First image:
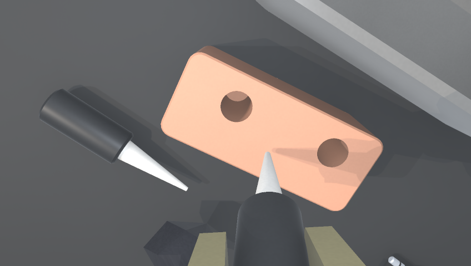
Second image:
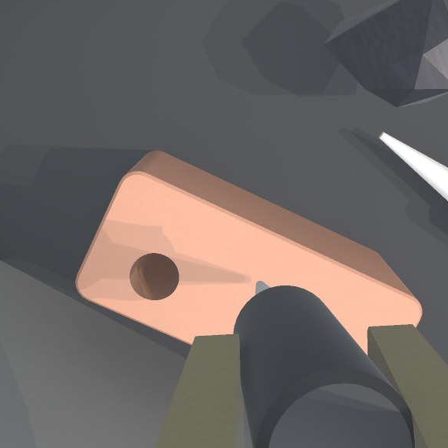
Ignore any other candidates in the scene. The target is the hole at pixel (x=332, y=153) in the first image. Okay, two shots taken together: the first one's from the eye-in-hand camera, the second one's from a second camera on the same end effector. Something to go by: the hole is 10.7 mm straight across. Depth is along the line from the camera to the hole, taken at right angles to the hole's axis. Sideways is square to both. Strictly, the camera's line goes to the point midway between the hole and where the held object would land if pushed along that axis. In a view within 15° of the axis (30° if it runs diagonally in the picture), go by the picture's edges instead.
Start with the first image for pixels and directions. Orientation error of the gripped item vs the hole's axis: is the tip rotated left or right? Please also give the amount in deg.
right, 6°

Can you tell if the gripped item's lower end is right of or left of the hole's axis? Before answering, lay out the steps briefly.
Tip at (267, 154), hole at (332, 153)
Gap along the axis ≈ 3.6 mm
Pushed straight in, it lands at (266, 150)
Its miss has a component of 58.9 px left
Scale that way ≈ 2.94 px/mm
Offset = 58.9 / 2.94 = 20.0 mm
Answer: left

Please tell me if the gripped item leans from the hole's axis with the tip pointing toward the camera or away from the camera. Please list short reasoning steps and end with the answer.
Tip at (267, 154)
30 mm back along its center line: (269, 209)
If it were straight, that would be at (276, 197)
The difference has a component of 9.7 px away from the camera
At about 3.53 px/mm, that's 9.7 / 3.53 = 2.7 mm
Its rear end leans asin(2.7 / 30) = 5° that way, so its tip points toward the camera
Answer: toward

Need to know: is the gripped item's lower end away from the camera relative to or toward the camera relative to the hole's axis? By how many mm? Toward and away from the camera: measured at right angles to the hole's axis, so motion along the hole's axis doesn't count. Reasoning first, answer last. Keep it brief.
The first image: tip at (267, 154), hole at (332, 153)
The second image: tip at (260, 285), hole at (154, 276)
Let g be the gap along the axis, d the offset away from the first image's camera, and s the offset to the right in the first image
s ≈ -20.0 mm
In the first image it looks -11.2 mm out along the axis: 0.43 g + 0.89 d + 0.17 s = -11.2
In the second image it looks -5.4 mm out along the axis: 0.36 g - 0.65 d + 0.67 s = -5.4
Solving: g = 3.4 mm, d = -10.4 mm
Answer: toward, 10.4 mm

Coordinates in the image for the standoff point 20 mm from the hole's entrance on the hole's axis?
(350, 177)

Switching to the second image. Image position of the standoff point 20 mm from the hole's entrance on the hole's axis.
(140, 315)

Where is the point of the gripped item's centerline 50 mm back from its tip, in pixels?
(305, 380)

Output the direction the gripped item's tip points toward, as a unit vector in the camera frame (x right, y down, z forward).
[-0.09, -0.04, 1.00]

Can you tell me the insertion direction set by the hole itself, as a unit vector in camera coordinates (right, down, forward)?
[-0.03, -0.16, 0.99]

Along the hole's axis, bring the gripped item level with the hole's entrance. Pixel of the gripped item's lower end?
(259, 279)
